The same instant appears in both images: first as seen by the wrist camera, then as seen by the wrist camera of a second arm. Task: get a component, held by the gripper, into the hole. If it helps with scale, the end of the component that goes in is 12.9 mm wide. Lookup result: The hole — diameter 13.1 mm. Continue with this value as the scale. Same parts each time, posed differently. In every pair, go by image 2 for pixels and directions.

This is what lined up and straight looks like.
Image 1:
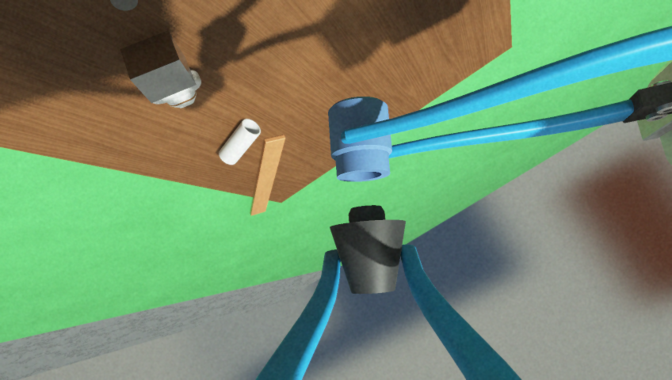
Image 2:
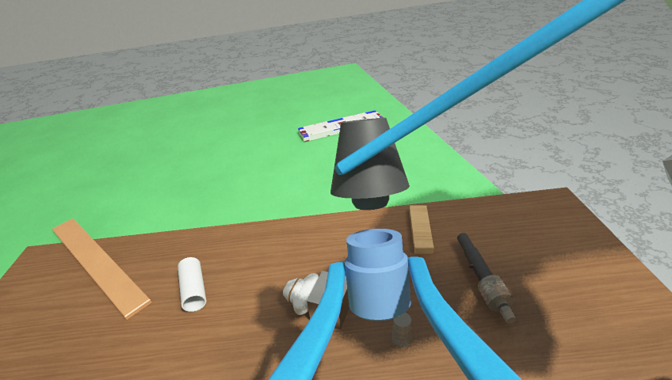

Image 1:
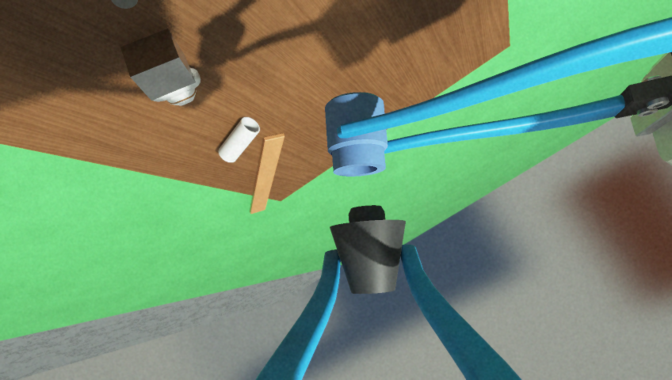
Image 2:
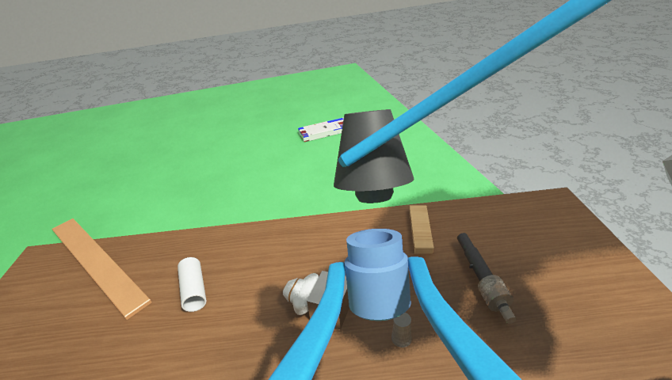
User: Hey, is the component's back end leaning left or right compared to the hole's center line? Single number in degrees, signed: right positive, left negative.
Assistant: 0
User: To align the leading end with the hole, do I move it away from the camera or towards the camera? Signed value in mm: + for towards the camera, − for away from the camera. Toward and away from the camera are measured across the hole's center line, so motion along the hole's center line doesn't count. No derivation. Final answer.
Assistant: -2
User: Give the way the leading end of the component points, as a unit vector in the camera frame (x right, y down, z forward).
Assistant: [0.10, 0.97, 0.21]
